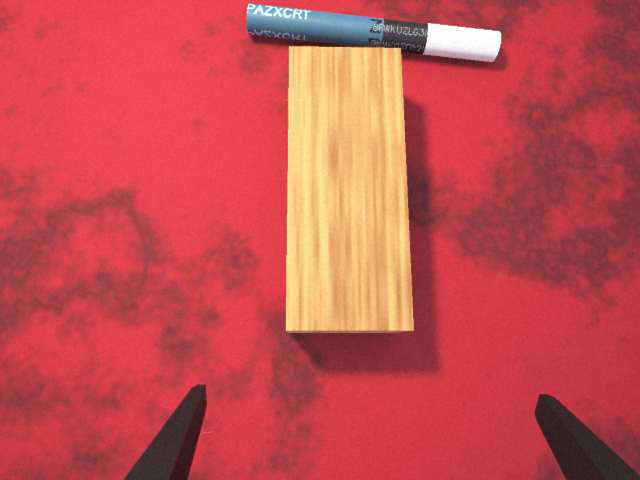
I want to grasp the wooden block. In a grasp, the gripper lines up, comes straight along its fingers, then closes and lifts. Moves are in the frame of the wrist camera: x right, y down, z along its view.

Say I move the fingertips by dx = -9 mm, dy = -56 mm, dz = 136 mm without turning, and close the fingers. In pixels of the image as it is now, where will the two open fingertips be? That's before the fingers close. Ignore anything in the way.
(253, 189) and (394, 195)

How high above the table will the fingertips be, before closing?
22 mm

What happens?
A finger hits the wooden block on the way in.

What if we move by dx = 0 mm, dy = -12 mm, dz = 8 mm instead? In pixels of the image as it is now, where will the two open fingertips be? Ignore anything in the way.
(214, 331) and (521, 341)
